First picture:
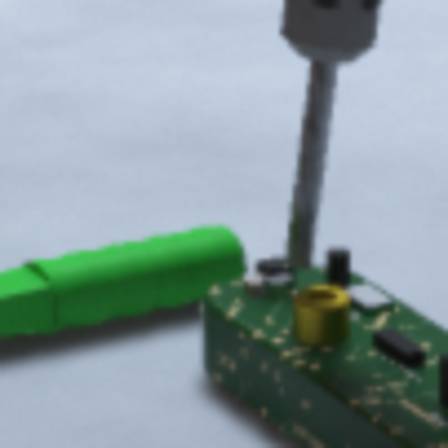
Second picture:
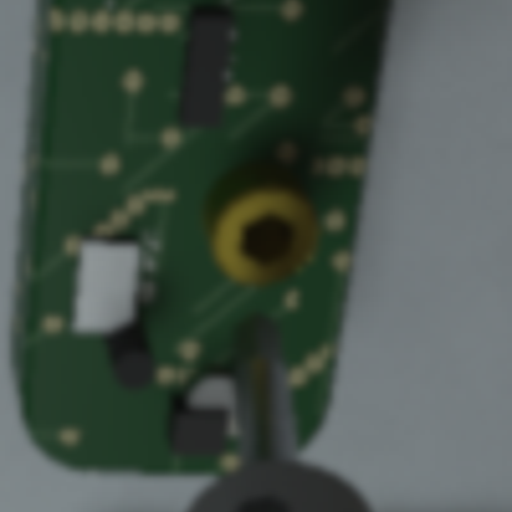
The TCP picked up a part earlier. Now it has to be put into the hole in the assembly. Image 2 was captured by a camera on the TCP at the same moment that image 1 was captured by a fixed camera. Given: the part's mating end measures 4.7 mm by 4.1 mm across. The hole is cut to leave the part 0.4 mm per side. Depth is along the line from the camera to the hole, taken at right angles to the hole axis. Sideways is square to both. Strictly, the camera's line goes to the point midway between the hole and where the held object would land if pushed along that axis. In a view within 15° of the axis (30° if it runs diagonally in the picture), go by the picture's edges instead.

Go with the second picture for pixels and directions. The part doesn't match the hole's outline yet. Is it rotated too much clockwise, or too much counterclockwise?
It's rotated too much counterclockwise.

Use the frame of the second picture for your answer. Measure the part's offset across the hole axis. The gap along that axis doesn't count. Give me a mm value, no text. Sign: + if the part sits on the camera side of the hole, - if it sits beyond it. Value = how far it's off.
-7.2

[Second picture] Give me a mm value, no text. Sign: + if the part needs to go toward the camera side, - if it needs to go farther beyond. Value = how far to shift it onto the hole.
7.2

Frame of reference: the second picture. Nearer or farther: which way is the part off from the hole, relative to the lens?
Farther

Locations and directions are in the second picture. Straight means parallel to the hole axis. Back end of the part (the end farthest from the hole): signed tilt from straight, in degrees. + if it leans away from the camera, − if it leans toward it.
-4°

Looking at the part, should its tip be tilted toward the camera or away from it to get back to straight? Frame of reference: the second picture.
toward

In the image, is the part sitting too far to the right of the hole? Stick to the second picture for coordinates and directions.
No

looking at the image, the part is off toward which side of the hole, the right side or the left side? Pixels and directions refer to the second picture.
the left side

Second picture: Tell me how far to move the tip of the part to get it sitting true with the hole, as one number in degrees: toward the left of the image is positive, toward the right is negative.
7°

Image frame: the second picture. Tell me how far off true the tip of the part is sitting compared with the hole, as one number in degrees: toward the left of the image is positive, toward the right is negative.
-7°

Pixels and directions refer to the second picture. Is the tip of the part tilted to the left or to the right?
The tip is tilted to the right.
